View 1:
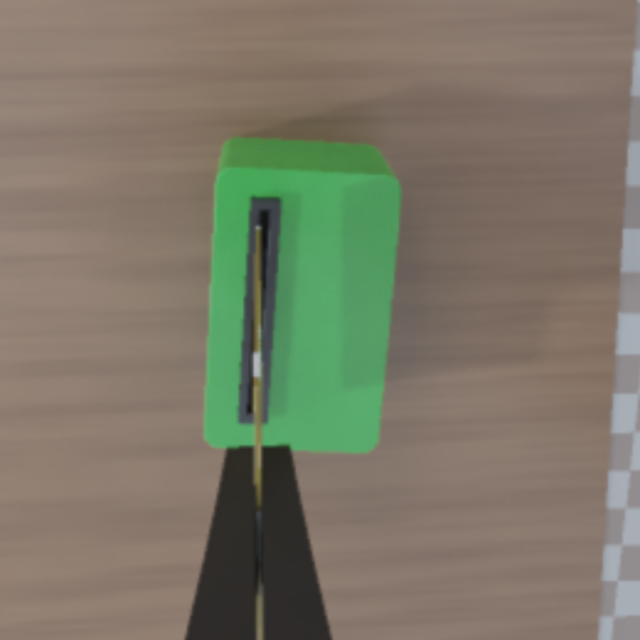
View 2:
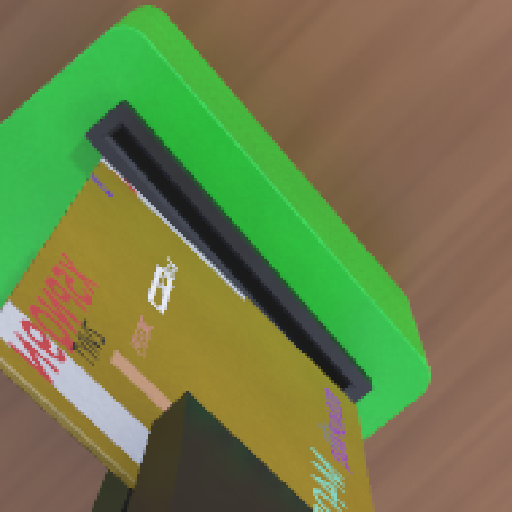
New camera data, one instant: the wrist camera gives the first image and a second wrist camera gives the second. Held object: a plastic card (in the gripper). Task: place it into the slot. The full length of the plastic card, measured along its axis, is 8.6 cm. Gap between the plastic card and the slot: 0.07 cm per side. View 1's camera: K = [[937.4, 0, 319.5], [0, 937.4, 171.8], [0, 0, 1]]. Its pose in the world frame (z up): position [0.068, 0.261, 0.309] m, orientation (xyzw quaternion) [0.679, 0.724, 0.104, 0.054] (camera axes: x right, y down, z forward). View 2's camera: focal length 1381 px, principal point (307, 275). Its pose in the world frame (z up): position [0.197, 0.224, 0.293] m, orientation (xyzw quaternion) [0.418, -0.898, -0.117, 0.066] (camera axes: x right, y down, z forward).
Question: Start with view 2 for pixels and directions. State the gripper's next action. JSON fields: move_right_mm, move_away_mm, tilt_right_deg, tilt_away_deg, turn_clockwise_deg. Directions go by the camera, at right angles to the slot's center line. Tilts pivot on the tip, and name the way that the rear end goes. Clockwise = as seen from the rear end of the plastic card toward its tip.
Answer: {"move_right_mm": -0.2, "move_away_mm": -0.2, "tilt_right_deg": 0, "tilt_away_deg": 0, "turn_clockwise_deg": 4}
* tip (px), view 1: (259, 332)
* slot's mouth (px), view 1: (259, 315)
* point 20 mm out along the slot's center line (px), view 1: (259, 347)
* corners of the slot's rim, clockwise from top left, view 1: (260, 211), (270, 212), (257, 414), (248, 414)
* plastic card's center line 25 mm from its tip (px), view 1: (259, 376)
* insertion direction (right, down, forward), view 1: [-0.06, -0.22, 0.97]
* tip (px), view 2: (231, 286)
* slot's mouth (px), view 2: (232, 265)
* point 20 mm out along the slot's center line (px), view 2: (228, 301)
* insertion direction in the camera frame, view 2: [-0.02, -0.27, 0.96]
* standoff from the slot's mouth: 12 mm
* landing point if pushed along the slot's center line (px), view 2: (234, 266)
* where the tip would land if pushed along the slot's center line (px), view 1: (259, 314)
